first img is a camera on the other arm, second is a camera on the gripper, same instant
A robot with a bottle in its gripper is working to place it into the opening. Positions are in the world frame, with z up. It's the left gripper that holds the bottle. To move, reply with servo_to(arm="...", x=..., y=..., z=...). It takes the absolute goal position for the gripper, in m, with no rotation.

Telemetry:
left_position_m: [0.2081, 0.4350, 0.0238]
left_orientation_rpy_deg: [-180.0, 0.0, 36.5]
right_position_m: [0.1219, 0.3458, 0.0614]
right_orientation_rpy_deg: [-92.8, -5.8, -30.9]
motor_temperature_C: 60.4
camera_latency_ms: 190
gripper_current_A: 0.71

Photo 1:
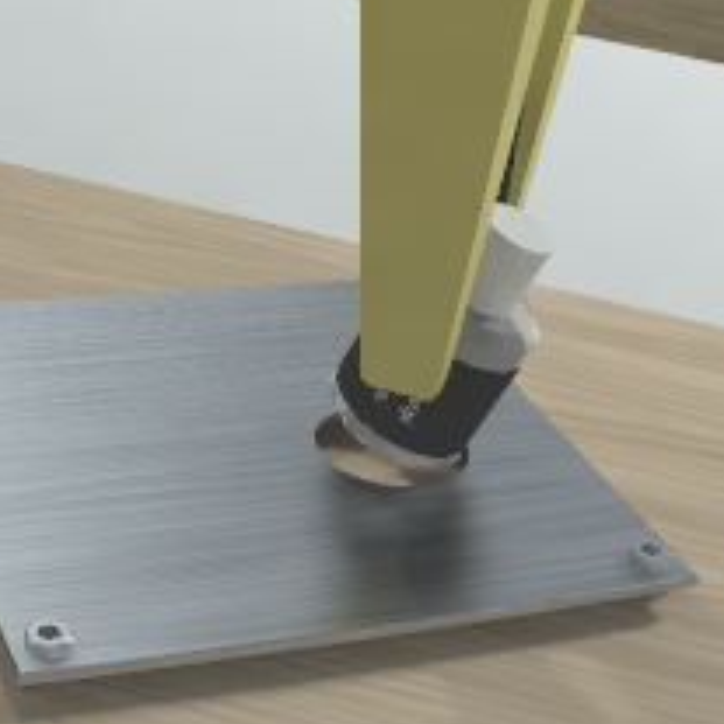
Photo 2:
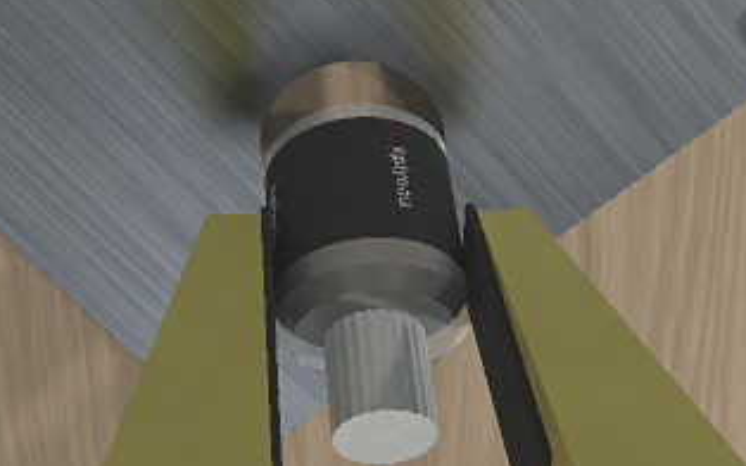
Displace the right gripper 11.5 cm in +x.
servo_to(arm="right", x=0.2369, y=0.3458, z=0.0614)
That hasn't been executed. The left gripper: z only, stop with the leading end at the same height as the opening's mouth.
servo_to(arm="left", x=0.2081, y=0.4350, z=0.0203)
